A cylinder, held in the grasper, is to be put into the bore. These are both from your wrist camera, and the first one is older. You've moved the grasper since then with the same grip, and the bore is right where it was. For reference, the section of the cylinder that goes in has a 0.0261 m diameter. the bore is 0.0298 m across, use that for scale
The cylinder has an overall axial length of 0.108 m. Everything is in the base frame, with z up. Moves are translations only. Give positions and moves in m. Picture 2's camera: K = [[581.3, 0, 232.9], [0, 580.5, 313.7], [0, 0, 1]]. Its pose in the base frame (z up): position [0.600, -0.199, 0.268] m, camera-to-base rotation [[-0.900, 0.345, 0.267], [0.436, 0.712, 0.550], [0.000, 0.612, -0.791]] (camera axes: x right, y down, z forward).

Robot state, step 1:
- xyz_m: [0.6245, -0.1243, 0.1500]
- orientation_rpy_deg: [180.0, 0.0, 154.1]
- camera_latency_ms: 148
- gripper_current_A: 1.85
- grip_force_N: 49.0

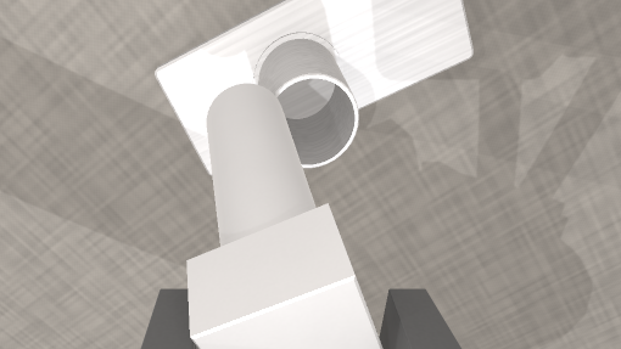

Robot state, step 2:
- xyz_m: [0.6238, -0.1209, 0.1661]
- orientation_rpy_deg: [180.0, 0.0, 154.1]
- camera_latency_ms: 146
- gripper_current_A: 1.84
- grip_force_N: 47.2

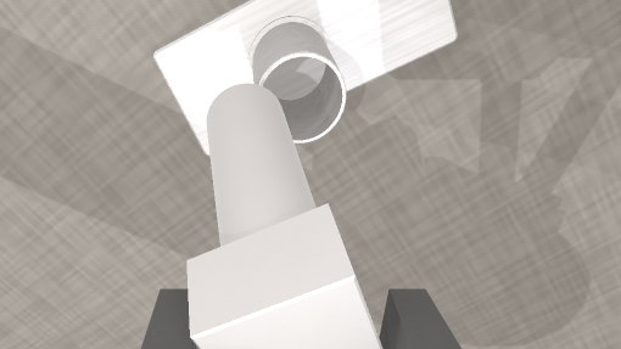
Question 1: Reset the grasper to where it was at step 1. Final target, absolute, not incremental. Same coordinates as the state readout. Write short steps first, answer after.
Now at [0.6238, -0.1209, 0.1661]
Move by [0.0007, -0.0034, -0.0161]
x: 0.6238 + 0.0007 = 0.6245
y: -0.1209 - 0.0034 = -0.1243
z: 0.1661 - 0.0161 = 0.1500
Final answer: [0.6245, -0.1243, 0.1500]
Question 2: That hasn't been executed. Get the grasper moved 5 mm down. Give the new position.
[0.6238, -0.1209, 0.1611]
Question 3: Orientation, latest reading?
[180.0, 0.0, 154.1]
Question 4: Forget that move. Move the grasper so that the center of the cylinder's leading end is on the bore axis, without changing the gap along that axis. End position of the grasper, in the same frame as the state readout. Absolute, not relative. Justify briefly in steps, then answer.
Now at [0.6238, -0.1209, 0.1661]
Move by [-0.0189, 0.0078, 0.0000]
x: 0.6238 - 0.0189 = 0.6049
y: -0.1209 + 0.0078 = -0.1131
z: 0.1661 + 0.0000 = 0.1661
Final answer: [0.6049, -0.1131, 0.1661]
